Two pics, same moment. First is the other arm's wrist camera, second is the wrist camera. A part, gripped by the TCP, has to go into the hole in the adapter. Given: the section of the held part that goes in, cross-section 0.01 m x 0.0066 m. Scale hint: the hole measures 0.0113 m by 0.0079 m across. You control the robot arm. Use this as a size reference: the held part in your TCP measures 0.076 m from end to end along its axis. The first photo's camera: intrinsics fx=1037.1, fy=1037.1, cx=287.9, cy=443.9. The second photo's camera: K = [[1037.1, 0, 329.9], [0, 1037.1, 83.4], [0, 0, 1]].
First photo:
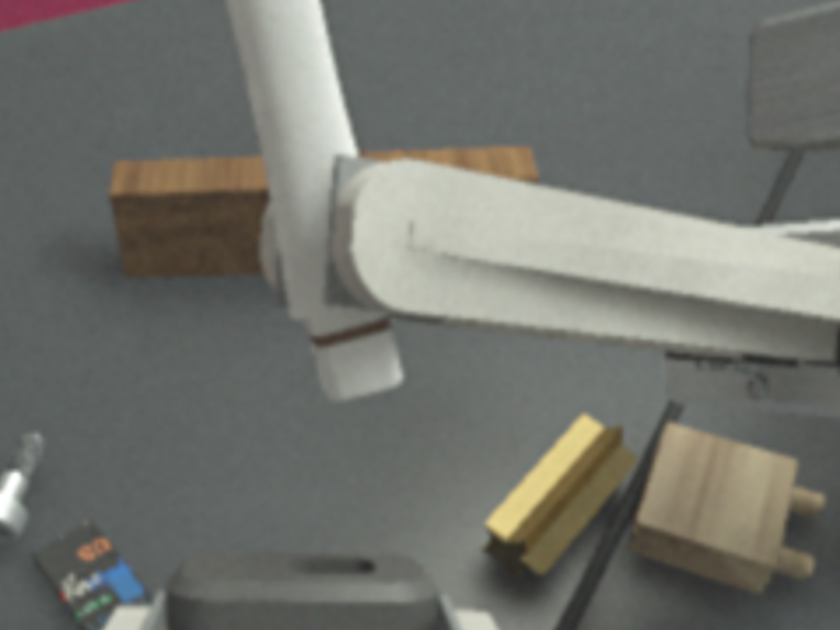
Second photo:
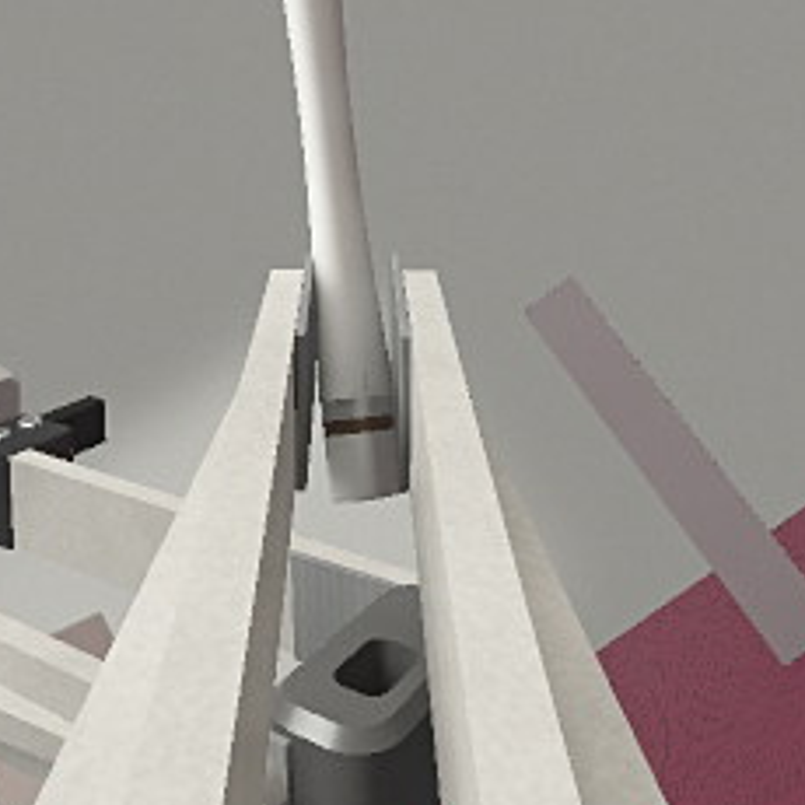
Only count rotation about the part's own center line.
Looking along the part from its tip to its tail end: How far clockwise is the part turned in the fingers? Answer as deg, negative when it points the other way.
-30

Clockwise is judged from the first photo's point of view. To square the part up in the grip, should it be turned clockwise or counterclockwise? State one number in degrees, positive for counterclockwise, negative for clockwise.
30

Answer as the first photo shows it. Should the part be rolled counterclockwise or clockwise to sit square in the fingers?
Counterclockwise

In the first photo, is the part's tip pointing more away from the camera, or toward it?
Away

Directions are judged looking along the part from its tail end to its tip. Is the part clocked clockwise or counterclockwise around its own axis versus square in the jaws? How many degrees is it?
30 degrees clockwise
